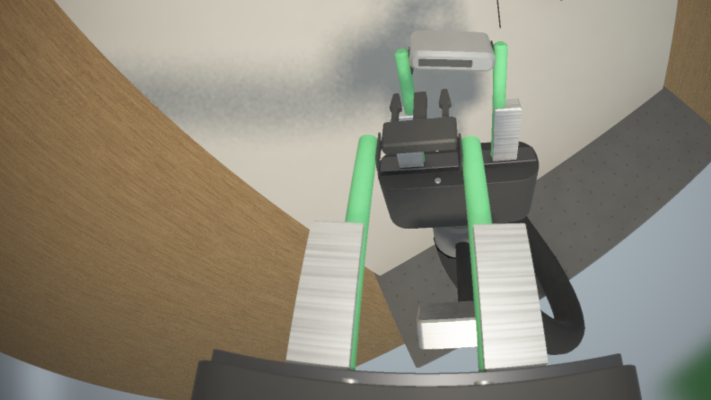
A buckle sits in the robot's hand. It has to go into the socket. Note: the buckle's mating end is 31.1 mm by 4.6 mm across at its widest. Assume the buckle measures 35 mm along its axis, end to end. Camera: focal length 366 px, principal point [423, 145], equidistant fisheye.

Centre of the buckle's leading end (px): [420, 94]
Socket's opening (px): [445, 63]
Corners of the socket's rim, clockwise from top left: [418, 58], [472, 60], [472, 67], [418, 66]
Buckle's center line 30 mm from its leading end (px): [419, 139]
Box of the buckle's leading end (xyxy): [393, 88, 448, 99]
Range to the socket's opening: 21.4 cm
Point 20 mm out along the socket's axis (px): [447, 82]
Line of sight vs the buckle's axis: 44 degrees
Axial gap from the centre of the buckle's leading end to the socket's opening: 30.5 mm
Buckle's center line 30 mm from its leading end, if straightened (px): [420, 133]
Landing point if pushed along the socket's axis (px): [420, 63]

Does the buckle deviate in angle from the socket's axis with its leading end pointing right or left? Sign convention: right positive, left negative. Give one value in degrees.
1

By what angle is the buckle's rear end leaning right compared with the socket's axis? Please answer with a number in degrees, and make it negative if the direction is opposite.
-1

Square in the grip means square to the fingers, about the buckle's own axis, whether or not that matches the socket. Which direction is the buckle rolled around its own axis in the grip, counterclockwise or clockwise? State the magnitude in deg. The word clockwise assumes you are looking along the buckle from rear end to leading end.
Counterclockwise, 9 degrees

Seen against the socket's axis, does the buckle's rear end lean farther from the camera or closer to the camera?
Farther

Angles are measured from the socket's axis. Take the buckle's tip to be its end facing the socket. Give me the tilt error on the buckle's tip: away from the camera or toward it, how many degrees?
Toward the camera, 8°

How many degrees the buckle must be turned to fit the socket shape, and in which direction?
9° clockwise

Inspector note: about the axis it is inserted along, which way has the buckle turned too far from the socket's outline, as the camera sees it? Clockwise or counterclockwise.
counterclockwise
